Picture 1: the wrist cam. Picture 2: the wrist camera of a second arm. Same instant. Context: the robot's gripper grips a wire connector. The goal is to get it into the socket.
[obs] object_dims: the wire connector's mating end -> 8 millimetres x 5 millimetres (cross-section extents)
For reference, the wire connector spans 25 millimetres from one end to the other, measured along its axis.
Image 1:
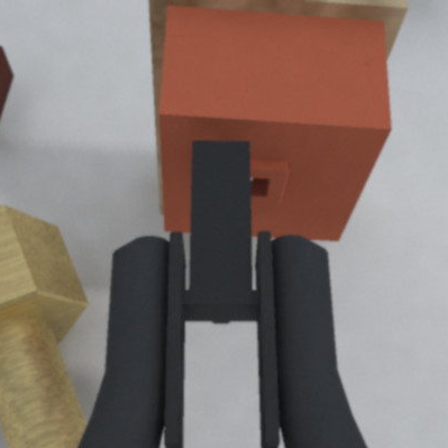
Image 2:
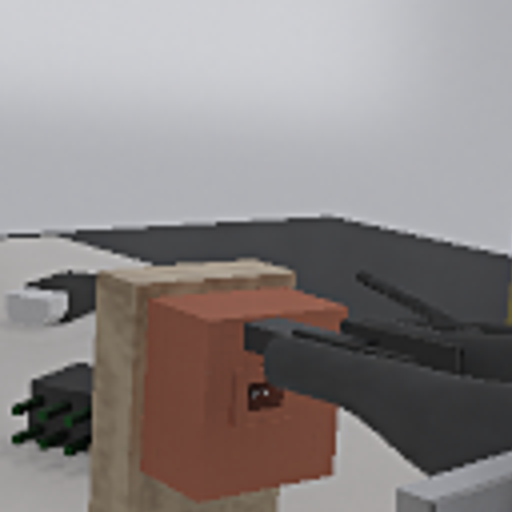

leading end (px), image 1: (221, 150)
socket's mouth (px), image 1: (242, 186)
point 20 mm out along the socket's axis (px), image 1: (239, 300)
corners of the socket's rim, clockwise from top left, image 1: (217, 175), (270, 178), (266, 196), (215, 193)
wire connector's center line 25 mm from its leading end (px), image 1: (220, 310)
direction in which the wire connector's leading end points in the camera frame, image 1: [0.00, -0.92, 0.40]
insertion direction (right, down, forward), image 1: [0.03, -0.93, 0.36]
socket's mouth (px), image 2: (265, 395)
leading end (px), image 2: (260, 333)
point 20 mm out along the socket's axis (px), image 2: (335, 424)
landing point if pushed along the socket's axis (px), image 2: (253, 330)
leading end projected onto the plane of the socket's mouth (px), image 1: (221, 136)
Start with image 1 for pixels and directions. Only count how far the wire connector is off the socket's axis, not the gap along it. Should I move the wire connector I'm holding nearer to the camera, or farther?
I should move it farther.
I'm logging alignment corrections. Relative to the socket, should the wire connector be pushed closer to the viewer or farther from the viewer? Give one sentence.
It should be pushed farther from the viewer.
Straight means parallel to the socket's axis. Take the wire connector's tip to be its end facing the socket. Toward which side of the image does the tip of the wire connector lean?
Left
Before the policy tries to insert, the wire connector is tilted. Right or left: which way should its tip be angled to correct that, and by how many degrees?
Right, 1.8 degrees
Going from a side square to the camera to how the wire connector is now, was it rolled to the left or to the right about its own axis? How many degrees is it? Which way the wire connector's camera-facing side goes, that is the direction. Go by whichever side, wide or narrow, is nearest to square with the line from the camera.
left, 0.2°
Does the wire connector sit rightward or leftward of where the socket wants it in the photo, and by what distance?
Leftward, 3.4 mm
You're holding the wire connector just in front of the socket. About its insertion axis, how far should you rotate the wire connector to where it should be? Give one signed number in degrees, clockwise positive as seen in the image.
+3.5°
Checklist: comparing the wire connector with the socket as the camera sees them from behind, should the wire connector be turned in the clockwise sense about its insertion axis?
Yes
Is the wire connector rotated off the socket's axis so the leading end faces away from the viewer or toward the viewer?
away
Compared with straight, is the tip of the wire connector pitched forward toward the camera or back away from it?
The tip is pitched back away from the camera.
